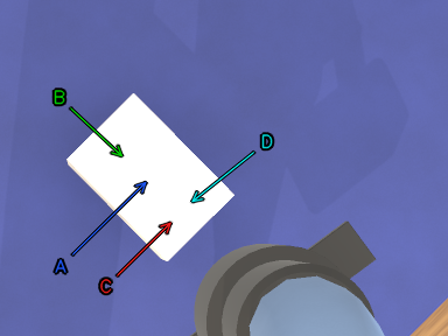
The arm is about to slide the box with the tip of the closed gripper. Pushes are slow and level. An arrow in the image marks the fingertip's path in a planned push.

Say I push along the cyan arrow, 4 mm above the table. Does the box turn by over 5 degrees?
Yes
